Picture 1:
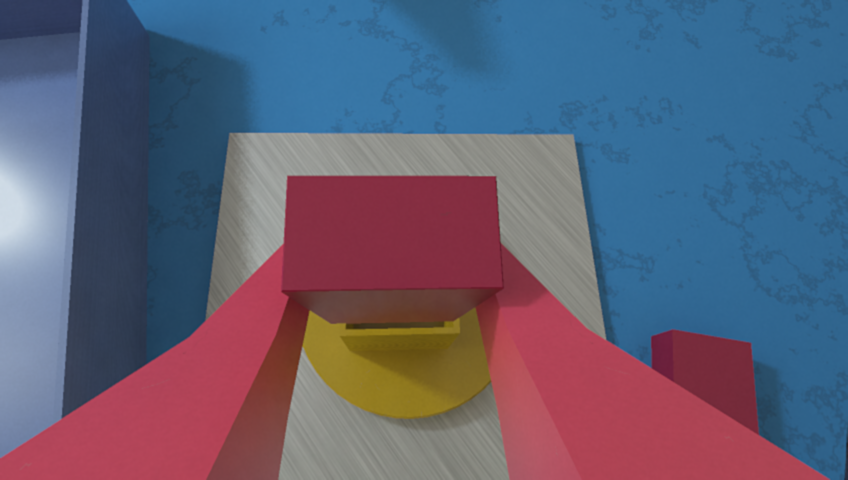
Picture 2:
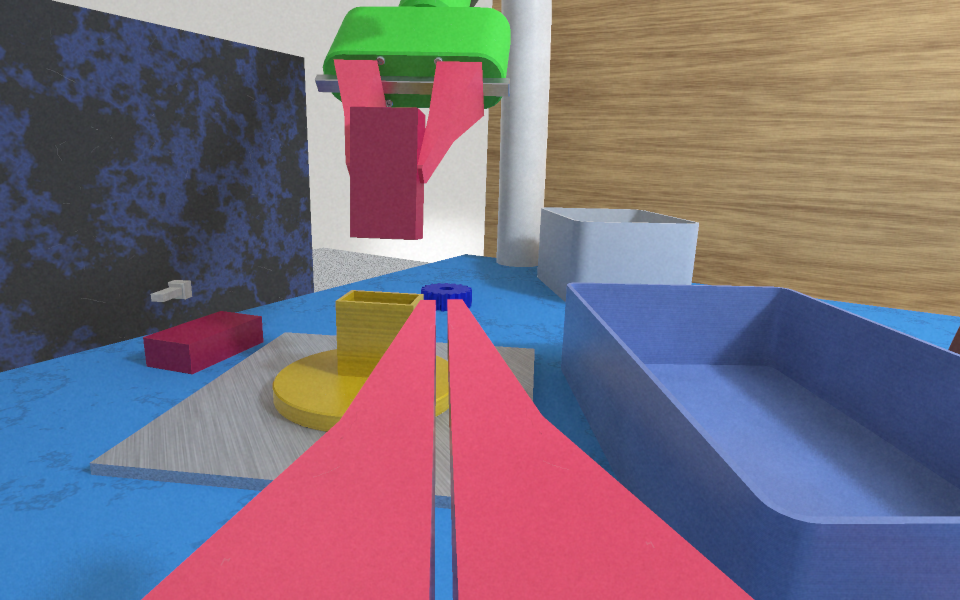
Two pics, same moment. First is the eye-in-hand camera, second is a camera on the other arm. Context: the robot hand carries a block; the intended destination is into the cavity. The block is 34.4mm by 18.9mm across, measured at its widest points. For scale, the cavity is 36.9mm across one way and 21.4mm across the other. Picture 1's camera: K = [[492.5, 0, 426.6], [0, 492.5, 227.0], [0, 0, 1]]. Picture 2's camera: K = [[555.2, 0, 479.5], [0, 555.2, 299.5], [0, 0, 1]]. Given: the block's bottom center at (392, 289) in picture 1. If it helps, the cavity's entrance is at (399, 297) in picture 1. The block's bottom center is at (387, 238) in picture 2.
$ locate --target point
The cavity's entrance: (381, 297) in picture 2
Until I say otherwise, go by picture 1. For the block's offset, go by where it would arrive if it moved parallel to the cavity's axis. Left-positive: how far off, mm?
2.3 mm
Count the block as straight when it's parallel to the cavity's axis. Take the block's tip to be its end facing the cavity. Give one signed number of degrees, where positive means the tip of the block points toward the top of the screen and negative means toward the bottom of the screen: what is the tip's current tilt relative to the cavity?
6
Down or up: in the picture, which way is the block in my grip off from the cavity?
down
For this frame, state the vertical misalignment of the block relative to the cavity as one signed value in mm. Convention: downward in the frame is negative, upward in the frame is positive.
-4.8 mm
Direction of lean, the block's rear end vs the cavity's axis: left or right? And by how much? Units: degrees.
right, 1°
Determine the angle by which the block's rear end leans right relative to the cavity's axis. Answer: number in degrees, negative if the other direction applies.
+1
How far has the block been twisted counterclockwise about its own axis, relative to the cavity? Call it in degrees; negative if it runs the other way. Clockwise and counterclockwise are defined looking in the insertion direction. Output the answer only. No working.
0
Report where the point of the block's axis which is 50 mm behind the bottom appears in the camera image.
(393, 251)
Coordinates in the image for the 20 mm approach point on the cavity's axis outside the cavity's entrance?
(400, 283)
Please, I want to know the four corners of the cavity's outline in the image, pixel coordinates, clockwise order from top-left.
(347, 268), (450, 267), (453, 327), (345, 329)
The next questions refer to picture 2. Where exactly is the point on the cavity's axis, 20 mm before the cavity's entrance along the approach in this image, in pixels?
(380, 260)
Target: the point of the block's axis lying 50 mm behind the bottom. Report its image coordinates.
(388, 140)
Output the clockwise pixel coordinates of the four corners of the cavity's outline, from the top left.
(340, 300), (354, 291), (419, 294), (410, 304)
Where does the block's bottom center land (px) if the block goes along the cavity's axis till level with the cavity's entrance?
(387, 295)
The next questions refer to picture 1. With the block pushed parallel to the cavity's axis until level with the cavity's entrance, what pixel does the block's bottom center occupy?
(392, 311)
